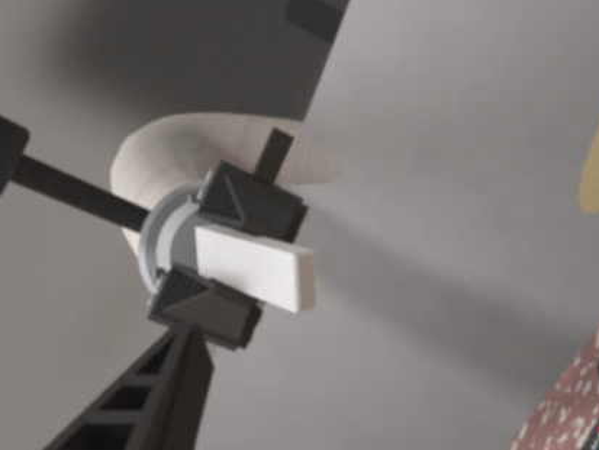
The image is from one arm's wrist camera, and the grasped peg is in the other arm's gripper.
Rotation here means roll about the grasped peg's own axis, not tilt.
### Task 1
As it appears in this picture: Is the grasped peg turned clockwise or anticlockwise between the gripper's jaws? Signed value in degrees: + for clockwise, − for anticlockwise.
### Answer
-30
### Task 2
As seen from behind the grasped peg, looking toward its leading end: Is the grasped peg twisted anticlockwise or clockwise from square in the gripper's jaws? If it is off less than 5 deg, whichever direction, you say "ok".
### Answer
clockwise
